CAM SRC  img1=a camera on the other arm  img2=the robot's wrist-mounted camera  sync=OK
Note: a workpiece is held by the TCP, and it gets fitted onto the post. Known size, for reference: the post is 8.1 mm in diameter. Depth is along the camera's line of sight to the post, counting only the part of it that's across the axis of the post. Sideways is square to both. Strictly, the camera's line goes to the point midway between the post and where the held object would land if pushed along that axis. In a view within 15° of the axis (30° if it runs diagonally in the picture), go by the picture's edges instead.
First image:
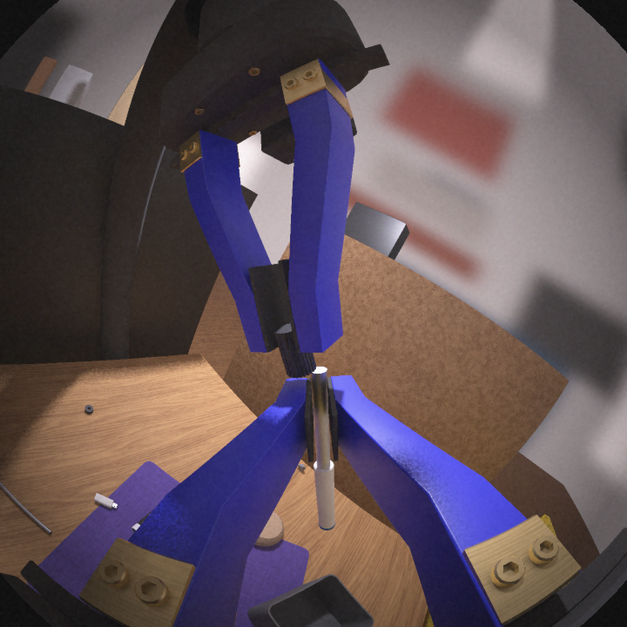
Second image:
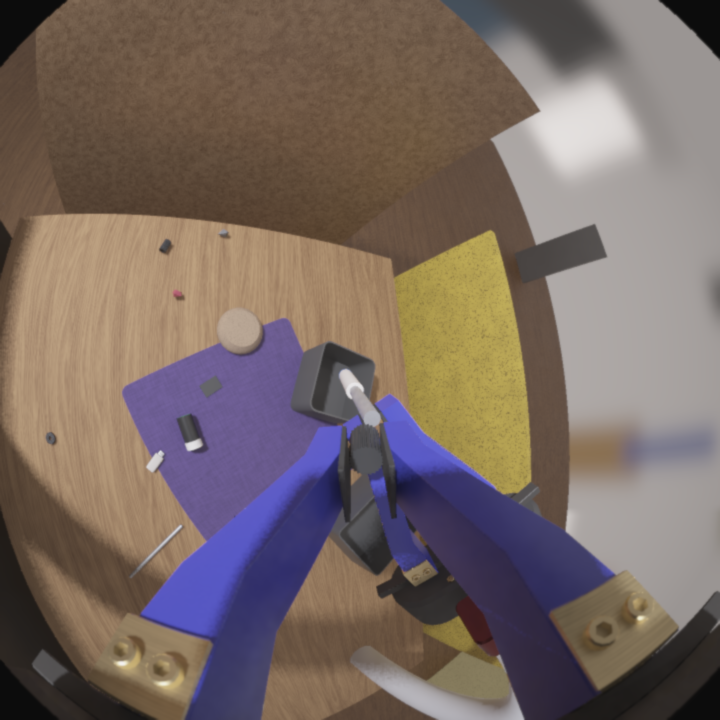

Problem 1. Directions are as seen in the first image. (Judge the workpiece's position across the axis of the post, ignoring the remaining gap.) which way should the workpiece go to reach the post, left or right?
right
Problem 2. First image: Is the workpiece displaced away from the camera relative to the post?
No
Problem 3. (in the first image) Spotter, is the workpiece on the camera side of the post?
Yes
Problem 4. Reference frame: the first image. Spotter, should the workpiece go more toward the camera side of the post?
No
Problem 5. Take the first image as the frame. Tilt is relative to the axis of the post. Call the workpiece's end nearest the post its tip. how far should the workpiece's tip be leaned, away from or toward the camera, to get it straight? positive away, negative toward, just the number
-2°
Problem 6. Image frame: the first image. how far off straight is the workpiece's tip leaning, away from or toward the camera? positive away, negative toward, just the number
+2°
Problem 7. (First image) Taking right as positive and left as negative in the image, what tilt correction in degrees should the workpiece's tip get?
-10°
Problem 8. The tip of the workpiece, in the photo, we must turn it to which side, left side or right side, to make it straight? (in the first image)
left
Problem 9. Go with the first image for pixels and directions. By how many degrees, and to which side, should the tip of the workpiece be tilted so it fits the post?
10° to the left
